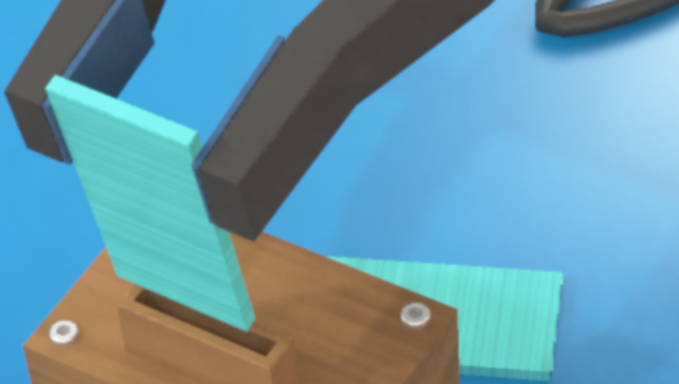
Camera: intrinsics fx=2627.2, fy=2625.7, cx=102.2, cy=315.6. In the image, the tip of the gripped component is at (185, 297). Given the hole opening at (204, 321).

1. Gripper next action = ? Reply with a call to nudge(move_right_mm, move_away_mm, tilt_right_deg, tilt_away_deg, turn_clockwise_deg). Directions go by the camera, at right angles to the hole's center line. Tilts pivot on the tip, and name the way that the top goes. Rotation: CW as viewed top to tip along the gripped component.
nudge(2.6, -0.5, 6, 9, 0)
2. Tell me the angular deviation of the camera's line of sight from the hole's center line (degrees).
41°
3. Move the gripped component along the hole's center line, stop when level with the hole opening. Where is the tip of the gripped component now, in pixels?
(189, 321)
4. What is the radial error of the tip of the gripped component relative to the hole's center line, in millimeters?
2.7 mm
